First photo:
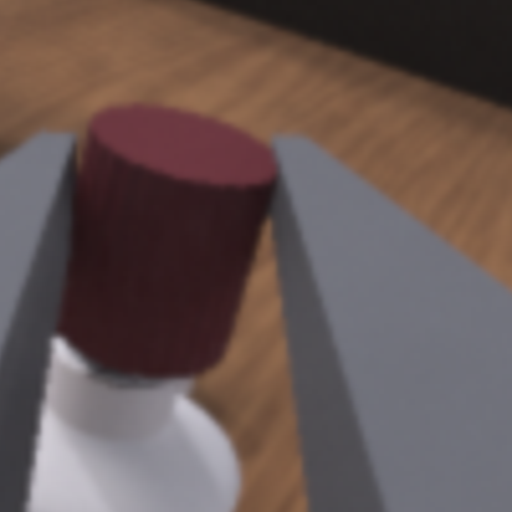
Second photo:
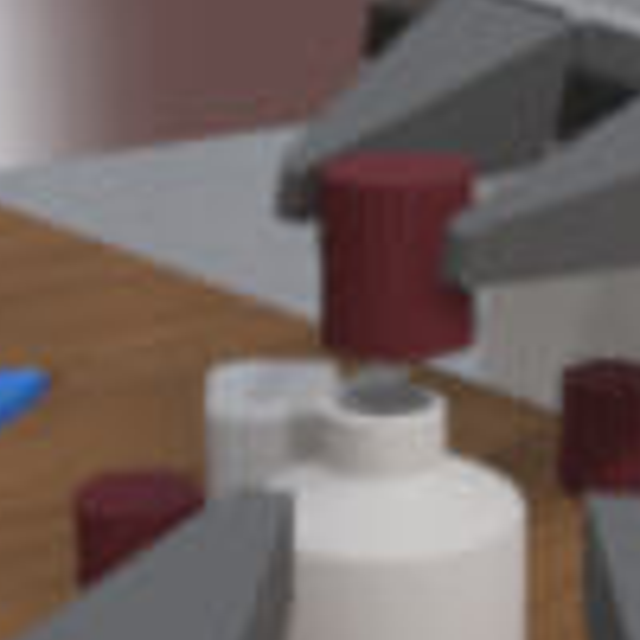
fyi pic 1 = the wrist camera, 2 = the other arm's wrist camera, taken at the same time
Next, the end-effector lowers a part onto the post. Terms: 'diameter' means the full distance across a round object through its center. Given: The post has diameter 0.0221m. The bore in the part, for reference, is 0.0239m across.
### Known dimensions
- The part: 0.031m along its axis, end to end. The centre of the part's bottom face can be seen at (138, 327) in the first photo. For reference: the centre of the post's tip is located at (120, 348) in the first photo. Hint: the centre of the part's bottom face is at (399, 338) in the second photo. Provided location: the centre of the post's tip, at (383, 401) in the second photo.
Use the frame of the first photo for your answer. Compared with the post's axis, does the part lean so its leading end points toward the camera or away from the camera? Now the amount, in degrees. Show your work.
Leading end at (138, 327)
30 mm back along its center line: (184, 150)
If it were straight, that would be at (184, 150)
The difference has a component of 0.0 px toward the camera
At about 2.44 px/mm, that's 0.0 / 2.44 = 0.0 mm
Its top leans asin(0.0 / 30) = 0° that way
=> 0°

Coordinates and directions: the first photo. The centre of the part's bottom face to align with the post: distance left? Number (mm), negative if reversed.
1.9

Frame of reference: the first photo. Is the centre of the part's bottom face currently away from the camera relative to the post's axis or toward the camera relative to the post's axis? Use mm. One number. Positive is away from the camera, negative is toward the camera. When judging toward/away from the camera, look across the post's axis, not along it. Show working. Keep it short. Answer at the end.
The first photo: leading end at (138, 327), post at (120, 348)
The second photo: leading end at (399, 338), post at (383, 401)
Let g be the gap along the axis, d the offset away from the first photo's camera, and s the offset to the right in the first photo
s ≈ 1.9 mm
In the first photo it looks 3.8 mm out along the axis: 0.86 g + 0.51 d = 3.8
In the second photo it looks 11.4 mm out along the axis: 0.94 g - 0.27 d + 0.18 s = 11.4
Solving: g = 9.4 mm, d = -8.3 mm
=> -8.3
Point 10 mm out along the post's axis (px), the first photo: (133, 296)
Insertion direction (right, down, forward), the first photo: [-0.25, 0.92, 0.31]
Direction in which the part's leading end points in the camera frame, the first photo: [-0.25, 0.92, 0.31]
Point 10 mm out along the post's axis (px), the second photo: (382, 348)
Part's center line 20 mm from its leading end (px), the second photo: (397, 231)
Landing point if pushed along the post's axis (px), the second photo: (399, 387)
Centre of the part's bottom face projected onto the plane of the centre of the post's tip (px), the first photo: (125, 377)
